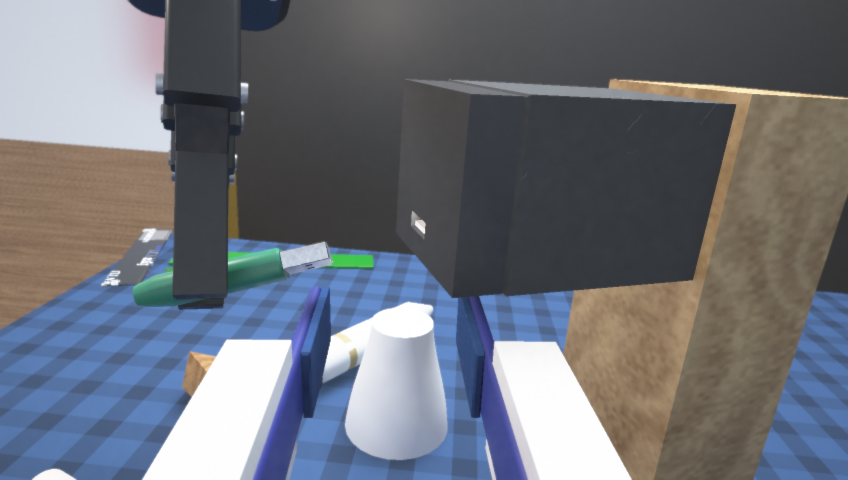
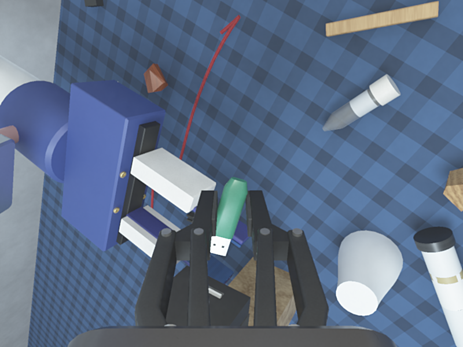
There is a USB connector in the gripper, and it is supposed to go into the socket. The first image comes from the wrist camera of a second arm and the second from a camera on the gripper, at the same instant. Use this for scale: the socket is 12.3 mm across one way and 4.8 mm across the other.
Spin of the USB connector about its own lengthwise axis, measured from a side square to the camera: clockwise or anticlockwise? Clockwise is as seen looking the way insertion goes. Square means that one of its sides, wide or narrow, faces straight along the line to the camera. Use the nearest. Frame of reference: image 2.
Anticlockwise
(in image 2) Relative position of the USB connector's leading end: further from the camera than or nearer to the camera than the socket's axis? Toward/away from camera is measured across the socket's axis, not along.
Further
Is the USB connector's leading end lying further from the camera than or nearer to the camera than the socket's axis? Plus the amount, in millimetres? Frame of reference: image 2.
7 mm further
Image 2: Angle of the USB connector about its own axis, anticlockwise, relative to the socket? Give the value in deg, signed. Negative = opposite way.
31
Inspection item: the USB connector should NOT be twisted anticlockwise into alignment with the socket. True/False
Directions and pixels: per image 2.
True
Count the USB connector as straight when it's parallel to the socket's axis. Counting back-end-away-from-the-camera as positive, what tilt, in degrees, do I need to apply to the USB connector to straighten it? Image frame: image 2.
-8 degrees
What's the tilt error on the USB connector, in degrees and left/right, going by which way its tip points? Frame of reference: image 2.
13° left
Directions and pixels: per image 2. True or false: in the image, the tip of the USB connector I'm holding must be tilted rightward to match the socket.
True
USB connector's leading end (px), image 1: (329, 253)
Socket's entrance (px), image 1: (417, 224)
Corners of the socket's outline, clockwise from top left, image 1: (411, 210), (425, 223), (424, 239), (411, 226)
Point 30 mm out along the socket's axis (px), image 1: (310, 228)
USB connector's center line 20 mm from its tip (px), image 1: (253, 270)
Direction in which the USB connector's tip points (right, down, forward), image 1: [0.97, -0.22, 0.13]
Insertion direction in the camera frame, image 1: [0.95, -0.04, 0.32]
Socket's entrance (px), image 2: (213, 291)
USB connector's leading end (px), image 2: (216, 251)
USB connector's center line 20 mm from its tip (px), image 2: (225, 223)
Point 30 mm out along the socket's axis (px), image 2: (216, 253)
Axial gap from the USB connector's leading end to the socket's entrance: 25 mm
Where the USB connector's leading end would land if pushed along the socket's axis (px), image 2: (214, 283)
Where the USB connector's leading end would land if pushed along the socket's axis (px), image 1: (420, 248)
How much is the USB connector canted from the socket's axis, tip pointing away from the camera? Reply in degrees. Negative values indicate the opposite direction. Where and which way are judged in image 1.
-11
